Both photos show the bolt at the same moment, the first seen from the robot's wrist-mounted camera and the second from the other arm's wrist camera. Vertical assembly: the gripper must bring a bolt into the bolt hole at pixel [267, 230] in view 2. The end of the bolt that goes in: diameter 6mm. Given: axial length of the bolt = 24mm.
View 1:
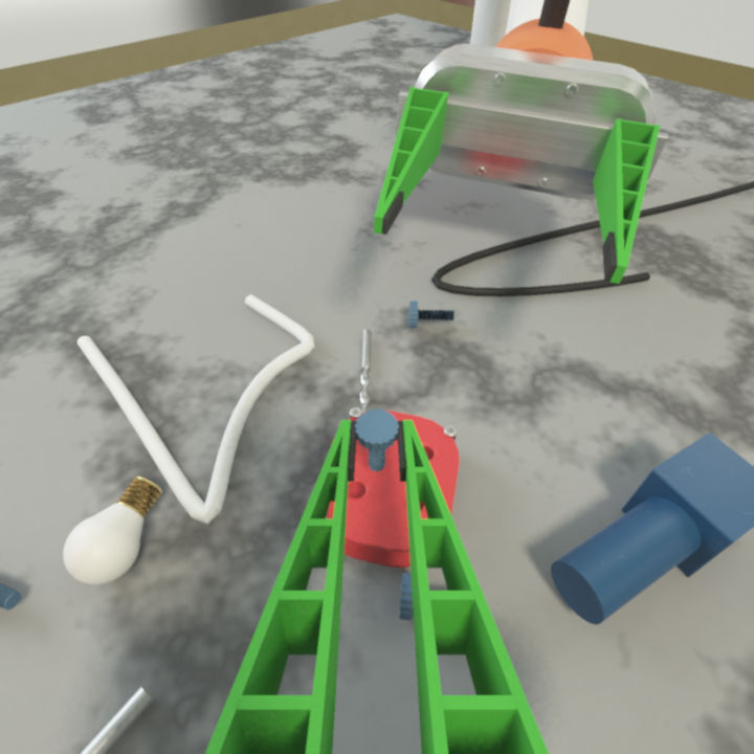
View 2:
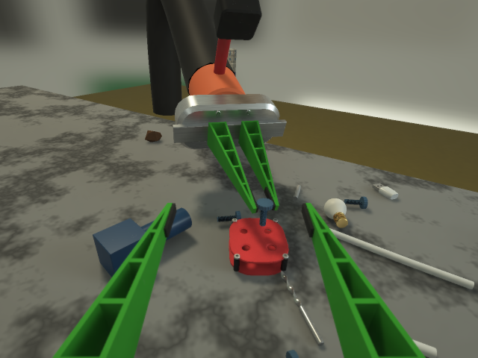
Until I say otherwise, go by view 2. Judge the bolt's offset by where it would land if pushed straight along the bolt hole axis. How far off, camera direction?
6.4 mm too close to the camera.
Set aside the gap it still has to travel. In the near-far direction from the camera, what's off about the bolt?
It's too near the camera.
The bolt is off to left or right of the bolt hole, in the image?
Left
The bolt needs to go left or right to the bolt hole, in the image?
Right
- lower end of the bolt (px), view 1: (376, 464)
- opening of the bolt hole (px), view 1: (356, 488)
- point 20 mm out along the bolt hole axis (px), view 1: (354, 459)
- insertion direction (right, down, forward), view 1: [0.00, 0.67, 0.74]
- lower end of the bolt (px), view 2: (262, 224)
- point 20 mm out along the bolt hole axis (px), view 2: (269, 212)
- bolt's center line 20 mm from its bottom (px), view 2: (264, 205)
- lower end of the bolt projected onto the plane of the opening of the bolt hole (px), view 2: (261, 234)
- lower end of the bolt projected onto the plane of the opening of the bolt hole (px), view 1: (376, 480)
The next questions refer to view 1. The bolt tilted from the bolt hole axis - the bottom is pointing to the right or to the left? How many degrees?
0.0°
